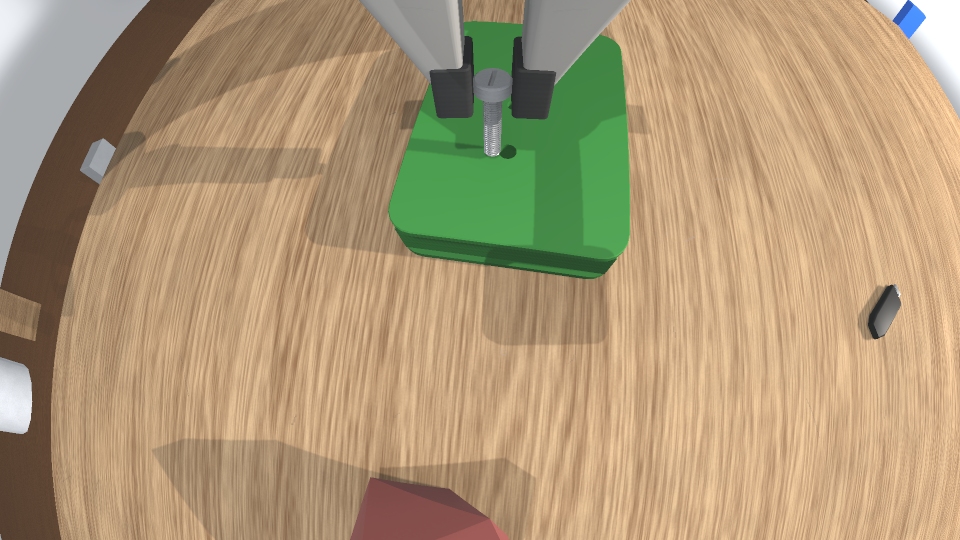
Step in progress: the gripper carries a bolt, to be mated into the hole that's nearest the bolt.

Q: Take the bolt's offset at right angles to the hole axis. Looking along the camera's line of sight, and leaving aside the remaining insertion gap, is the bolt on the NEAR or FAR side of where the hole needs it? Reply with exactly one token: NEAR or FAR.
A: NEAR
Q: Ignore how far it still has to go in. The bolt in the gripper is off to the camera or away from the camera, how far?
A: To the camera, 0.9 mm.
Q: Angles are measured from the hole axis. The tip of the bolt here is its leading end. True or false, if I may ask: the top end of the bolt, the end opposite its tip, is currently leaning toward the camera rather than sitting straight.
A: False
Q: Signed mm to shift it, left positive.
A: -5.5 mm
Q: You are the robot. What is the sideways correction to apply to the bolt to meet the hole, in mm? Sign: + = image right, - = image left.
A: +5.5 mm
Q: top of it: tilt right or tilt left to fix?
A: left
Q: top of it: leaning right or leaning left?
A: right
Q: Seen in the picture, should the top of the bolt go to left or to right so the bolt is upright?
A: left
